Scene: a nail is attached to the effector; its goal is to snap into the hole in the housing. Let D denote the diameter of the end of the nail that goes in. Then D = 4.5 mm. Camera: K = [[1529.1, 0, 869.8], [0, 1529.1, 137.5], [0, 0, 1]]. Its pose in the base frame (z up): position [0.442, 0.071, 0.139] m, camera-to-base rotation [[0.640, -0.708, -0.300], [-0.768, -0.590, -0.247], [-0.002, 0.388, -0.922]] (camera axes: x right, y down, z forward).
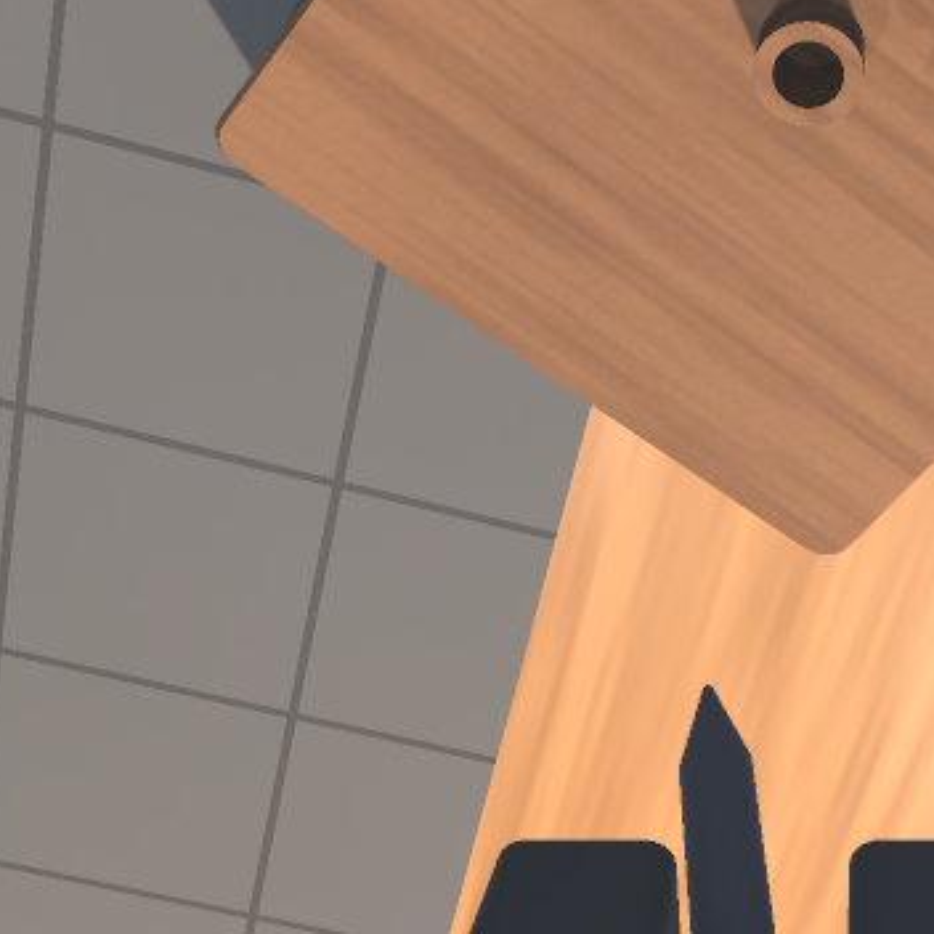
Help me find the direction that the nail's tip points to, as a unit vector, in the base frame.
[-0.11, 0.13, -0.99]
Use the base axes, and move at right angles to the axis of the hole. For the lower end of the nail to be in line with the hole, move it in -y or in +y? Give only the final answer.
+y
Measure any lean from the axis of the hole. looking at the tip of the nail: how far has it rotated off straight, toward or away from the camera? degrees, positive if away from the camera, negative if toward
+2°
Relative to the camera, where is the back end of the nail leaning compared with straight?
Toward the camera
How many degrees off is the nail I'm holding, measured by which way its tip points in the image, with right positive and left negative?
-10°
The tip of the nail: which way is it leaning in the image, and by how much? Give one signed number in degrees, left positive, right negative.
10°
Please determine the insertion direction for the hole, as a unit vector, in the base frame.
[0.00, 0.00, -1.00]
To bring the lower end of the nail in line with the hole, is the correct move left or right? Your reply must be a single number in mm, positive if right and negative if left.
+2
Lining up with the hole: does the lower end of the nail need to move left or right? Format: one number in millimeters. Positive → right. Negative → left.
+2
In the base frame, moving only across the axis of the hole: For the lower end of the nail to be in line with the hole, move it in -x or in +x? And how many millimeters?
+x, 24 mm
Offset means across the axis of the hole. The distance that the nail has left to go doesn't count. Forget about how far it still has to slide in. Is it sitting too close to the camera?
No
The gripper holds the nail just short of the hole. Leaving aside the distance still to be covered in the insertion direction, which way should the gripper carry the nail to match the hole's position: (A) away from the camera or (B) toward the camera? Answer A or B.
B
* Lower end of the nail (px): [707, 689]
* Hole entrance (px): [808, 74]
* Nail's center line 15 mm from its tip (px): [727, 880]
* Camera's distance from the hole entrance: 12.7 cm
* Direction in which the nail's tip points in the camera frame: [-0.17, -0.38, 0.91]
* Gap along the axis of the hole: 42 mm
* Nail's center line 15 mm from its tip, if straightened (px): [680, 883]
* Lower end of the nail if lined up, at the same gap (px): [779, 328]
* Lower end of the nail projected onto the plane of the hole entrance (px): [754, 353]
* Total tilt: 10°
